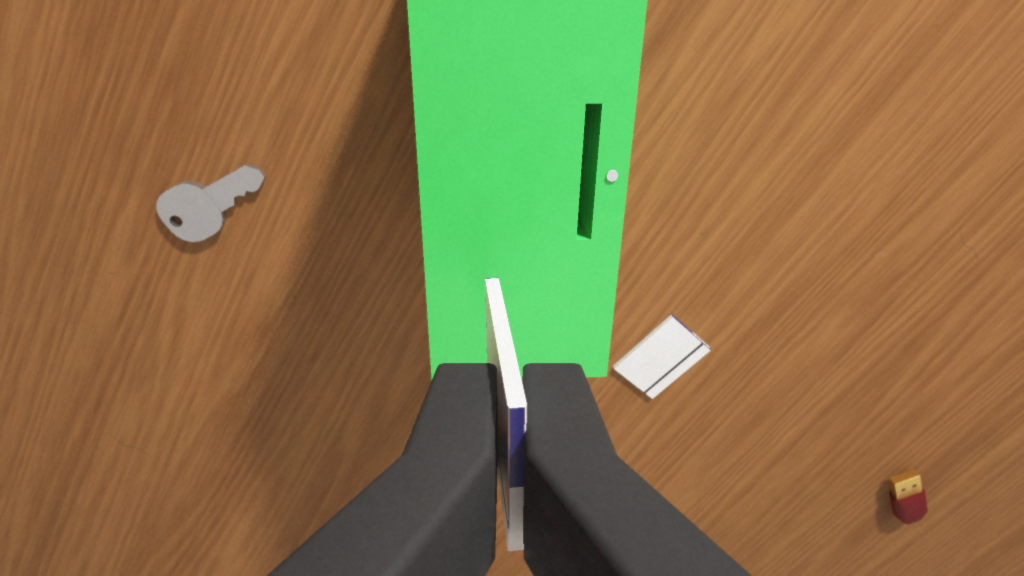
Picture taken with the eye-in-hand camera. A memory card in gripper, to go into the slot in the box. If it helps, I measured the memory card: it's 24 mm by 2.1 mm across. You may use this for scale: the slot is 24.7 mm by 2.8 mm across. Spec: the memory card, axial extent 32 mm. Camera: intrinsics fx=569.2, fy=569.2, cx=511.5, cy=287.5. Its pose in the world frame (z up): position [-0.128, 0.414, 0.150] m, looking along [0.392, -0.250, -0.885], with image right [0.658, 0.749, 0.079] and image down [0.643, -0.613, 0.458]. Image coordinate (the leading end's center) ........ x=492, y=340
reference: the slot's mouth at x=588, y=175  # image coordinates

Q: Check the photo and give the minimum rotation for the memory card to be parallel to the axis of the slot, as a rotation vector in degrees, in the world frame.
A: [2, -2, 0]
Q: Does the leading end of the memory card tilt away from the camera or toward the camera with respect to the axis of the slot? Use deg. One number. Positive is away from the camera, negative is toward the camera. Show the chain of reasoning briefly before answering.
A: If it were straight, the memory card would be seen about 33° from end-on
It's seen about 33° from end-on
Its rear end leans 33 - 33 = 0°
So: 0
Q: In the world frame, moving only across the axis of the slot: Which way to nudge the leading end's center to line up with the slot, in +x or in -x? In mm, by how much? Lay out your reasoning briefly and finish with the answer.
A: Move right ≈ 24.3 mm, along [0.41, 0.91, 0.00]
Move away from the camera ≈ -17.3 mm, along [0.91, -0.41, 0.00]
x: 24.3 × 0.41 + -17.3 × 0.91 = -5.8 mm
So: -x, 5.8 mm
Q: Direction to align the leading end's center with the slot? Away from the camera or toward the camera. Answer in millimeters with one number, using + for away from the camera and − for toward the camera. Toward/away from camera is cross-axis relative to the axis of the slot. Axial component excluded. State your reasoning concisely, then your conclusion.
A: Leading end at x=492, y=340, slot at x=588, y=175
Gap along the axis ≈ 15.9 mm
Pushed straight in, it lands at x=488, y=296
Its miss has a component of 85.4 px away from the camera
Scale that way ≈ 4.94 px/mm
Offset = 85.4 / 4.94 = 17.3 mm
So: -17.3
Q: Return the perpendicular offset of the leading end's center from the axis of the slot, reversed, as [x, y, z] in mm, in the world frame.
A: [-5.7, 29.3, 0.0]
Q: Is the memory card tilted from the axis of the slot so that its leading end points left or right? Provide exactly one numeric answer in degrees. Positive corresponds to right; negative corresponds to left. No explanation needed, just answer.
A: -2
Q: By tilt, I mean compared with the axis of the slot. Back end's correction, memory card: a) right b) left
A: b
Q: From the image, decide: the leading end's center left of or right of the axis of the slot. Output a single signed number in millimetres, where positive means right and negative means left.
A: -24.3
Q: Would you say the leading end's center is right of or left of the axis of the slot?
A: Left
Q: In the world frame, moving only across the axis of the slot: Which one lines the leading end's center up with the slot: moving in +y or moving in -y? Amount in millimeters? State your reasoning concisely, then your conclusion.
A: Move right ≈ 24.3 mm, along [0.41, 0.91, 0.00]
Move away from the camera ≈ -17.3 mm, along [0.91, -0.41, 0.00]
y: 24.3 × 0.91 + -17.3 × -0.41 = 29.2 mm
So: +y, 29.2 mm
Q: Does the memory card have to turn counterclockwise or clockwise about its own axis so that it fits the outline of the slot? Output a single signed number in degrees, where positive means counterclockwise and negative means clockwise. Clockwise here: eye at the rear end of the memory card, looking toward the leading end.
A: 0
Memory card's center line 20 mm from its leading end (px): x=505, y=418
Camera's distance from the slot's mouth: 10.4 cm
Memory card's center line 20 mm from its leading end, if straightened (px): x=499, y=418
